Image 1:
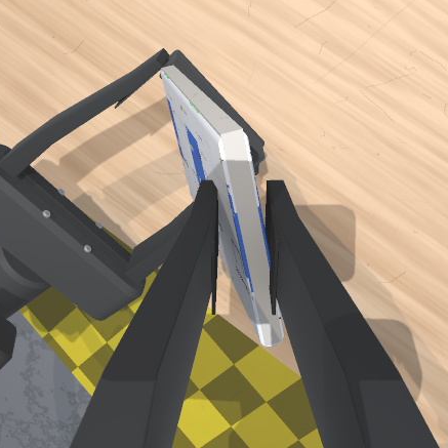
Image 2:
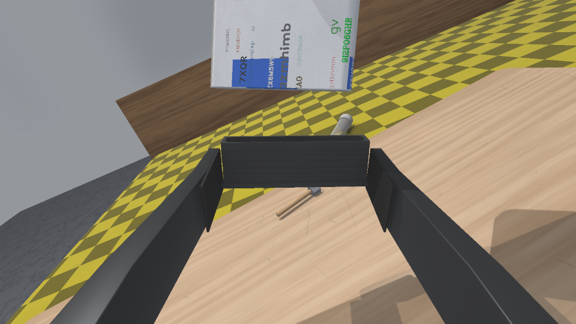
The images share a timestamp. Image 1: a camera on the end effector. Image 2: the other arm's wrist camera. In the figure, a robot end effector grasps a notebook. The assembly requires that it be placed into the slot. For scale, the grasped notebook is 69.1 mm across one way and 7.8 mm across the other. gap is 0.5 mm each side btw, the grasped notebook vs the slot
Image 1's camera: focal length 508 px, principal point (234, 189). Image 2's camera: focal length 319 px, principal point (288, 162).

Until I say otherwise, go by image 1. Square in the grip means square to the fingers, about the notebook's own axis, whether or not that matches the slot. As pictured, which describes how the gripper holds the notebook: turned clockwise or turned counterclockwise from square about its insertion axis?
It's held turned counterclockwise from square.
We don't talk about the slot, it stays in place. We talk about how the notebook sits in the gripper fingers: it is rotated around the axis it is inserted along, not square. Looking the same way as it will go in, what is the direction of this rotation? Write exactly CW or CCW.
CCW
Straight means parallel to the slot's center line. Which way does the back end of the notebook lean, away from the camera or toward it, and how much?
Toward the camera, 7 degrees.
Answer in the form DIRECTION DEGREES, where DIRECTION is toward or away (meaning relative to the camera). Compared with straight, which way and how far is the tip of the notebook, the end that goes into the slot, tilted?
away 7
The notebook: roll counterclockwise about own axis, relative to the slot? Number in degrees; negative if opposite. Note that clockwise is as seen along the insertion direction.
-31
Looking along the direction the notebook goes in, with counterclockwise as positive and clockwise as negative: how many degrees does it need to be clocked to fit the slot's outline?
31°
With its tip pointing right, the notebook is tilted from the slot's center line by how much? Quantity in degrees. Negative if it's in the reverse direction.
-12
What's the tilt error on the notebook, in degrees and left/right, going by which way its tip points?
12° left
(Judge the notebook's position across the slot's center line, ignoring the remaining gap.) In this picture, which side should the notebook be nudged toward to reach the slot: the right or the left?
It should be nudged toward the right.
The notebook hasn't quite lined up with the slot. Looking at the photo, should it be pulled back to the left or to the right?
It should be pulled back to the right.
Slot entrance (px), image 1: (214, 118)
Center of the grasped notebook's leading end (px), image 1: (184, 136)
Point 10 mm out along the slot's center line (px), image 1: (214, 124)
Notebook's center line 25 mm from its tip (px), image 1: (193, 150)
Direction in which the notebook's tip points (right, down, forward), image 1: [-0.25, -0.35, 0.90]
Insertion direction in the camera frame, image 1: [-0.03, -0.45, 0.89]
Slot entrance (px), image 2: (295, 138)
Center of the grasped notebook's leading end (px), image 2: (274, 89)
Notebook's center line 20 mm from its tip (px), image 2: (277, 42)
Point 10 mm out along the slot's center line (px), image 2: (295, 119)
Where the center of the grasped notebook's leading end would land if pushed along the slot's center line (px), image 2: (275, 145)
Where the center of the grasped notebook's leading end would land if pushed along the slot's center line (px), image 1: (186, 119)
